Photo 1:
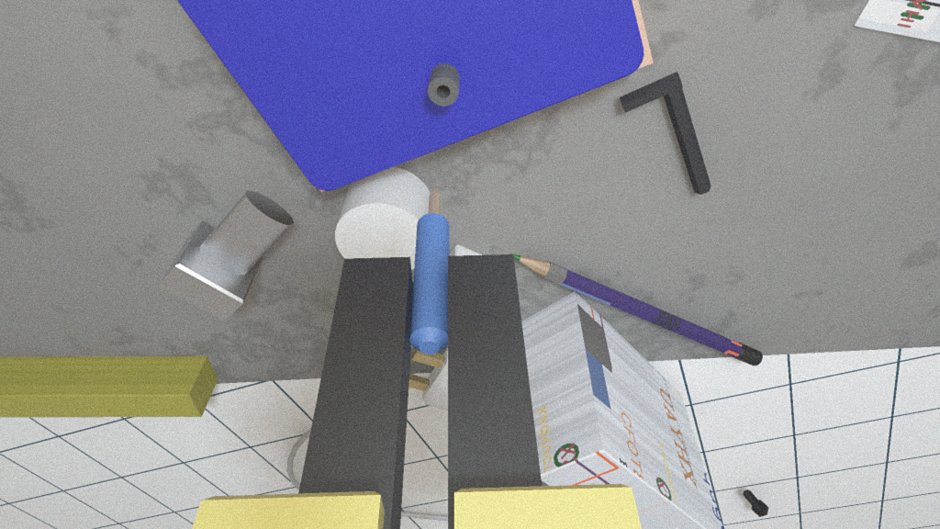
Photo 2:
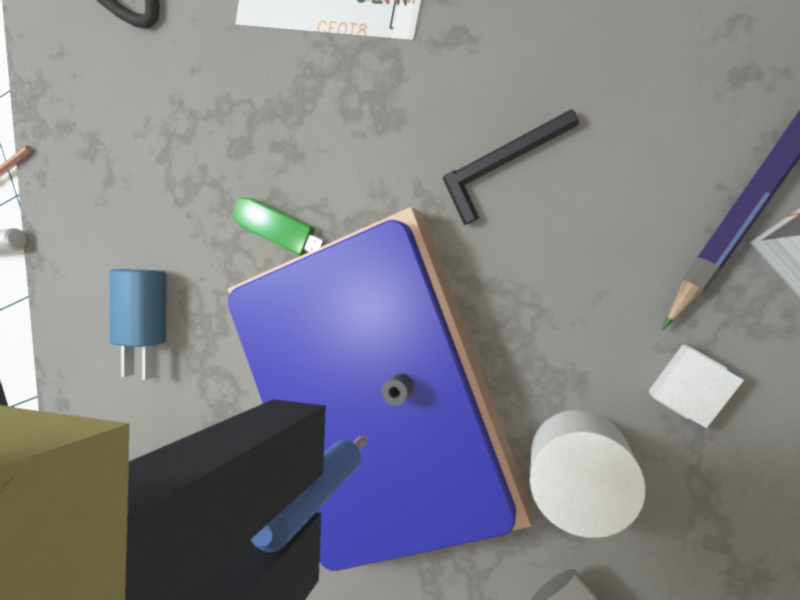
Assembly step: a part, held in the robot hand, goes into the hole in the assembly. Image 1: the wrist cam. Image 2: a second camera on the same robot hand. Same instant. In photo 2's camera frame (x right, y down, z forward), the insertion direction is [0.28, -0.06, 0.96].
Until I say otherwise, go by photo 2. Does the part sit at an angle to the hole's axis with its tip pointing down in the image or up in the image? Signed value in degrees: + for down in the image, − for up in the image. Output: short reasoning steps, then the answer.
Tip at (366, 436)
50 mm back along its center line: (267, 528)
If it were straight, that would be at (258, 539)
The difference has a component of 12.4 px up in the image
At about 5.99 px/mm, that's 12.4 / 5.99 = 2.1 mm
Its back end leans asin(2.1 / 50) = 2° that way, so its tip points down in the image
So: 2

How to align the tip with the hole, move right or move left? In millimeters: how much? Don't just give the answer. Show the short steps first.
Tip at (366, 436), hole at (394, 392)
Gap along the axis ≈ 43.7 mm
Pushed straight in, it lands at (410, 395)
Its miss has a component of 16.1 px right
Scale that way ≈ 2.73 px/mm
Offset = 16.1 / 2.73 = 5.9 mm
So: left, 5.9 mm

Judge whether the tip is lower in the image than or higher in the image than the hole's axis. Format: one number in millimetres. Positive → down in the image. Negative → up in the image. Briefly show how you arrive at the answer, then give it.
Tip at (366, 436), hole at (394, 392)
Gap along the axis ≈ 43.7 mm
Pushed straight in, it lands at (410, 395)
Its miss has a component of 1.4 px down in the image
Scale that way ≈ 2.79 px/mm
Offset = 1.4 / 2.79 = 0.5 mm
So: 0.5

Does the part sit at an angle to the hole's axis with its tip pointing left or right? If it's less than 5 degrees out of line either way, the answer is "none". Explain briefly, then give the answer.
Tip at (366, 436)
50 mm back along its center line: (267, 528)
If it were straight, that would be at (258, 539)
The difference has a component of 8.7 px right
At about 5.52 px/mm, that's 8.7 / 5.52 = 1.6 mm
Its back end leans asin(1.6 / 50) = 2° that way, so its tip points left
So: none
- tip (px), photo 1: (434, 188)
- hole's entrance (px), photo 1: (443, 91)
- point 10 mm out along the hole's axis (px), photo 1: (441, 106)
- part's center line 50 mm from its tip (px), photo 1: (429, 340)
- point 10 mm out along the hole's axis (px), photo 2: (385, 399)
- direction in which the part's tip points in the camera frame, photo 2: [0.25, -0.02, 0.97]
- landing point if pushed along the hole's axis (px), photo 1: (443, 109)
